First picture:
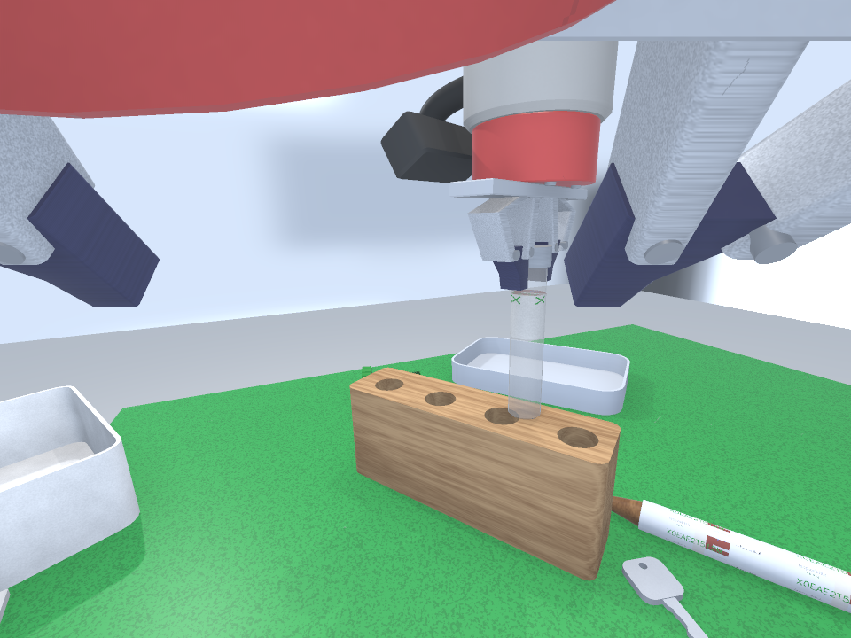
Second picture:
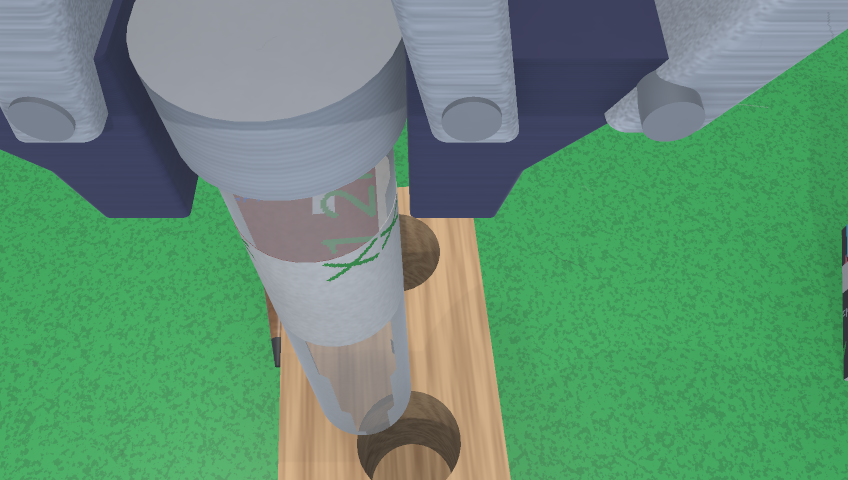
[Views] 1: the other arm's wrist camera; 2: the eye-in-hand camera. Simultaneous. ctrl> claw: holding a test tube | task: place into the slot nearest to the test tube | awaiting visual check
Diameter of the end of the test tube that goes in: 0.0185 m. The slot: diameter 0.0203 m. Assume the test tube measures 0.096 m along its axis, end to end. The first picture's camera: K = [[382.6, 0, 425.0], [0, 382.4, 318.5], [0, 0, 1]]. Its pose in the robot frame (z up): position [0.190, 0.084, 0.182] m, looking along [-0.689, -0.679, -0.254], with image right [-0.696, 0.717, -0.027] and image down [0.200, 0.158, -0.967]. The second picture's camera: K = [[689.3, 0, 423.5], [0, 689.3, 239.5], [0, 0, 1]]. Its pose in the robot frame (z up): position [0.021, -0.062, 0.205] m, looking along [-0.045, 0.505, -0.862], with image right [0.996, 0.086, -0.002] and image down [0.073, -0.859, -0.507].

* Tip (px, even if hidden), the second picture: [365, 390]
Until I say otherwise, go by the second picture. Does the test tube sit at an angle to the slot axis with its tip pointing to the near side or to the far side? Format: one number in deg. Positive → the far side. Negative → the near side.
0
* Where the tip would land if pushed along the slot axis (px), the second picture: [365, 392]
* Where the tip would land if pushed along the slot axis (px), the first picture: [523, 414]
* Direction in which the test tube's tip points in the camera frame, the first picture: [0.03, 0.97, 0.25]
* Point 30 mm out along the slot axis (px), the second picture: [405, 392]
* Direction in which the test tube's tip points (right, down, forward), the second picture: [0.01, 0.50, 0.87]
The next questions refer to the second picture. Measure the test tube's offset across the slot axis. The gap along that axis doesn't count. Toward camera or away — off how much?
11 mm away from the camera.
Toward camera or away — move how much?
11 mm toward the camera.
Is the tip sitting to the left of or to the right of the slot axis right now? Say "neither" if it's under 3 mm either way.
Left
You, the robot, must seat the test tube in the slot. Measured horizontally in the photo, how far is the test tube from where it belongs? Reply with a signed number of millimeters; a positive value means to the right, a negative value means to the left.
-7 mm
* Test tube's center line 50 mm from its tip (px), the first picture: [527, 330]
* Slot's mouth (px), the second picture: [408, 441]
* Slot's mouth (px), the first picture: [501, 415]
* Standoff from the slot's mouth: 1 mm
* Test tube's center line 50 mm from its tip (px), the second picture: [335, 277]
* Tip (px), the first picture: [524, 412]
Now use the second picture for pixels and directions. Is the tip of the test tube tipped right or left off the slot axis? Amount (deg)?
0 degrees
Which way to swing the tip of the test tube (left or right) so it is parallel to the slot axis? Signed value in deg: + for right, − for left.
0
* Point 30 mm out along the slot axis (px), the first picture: [502, 368]
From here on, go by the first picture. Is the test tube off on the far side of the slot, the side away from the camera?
Yes
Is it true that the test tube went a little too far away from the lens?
Yes
